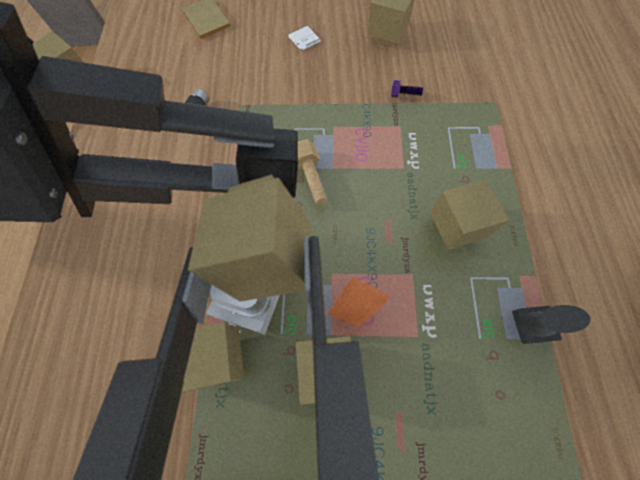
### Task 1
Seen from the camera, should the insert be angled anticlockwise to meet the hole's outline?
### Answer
No
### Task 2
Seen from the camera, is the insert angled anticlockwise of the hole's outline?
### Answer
Yes
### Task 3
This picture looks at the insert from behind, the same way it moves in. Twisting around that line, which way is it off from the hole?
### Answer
Counterclockwise.
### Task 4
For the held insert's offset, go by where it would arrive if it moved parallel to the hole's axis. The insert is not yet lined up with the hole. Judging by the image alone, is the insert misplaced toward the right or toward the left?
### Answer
Toward the left
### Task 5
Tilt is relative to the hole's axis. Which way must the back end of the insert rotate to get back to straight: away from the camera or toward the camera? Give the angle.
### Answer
Away from the camera, 1.6°
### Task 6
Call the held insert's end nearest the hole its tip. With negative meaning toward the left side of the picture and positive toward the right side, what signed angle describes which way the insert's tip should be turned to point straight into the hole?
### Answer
-1.8°
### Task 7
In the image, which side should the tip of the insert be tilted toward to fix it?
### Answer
Left
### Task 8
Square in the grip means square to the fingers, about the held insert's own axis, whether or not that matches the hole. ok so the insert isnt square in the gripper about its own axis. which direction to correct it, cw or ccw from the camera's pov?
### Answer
cw
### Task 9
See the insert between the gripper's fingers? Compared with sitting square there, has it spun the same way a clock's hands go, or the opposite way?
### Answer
It has spun the opposite way to a clock's hands, by 17.3°.
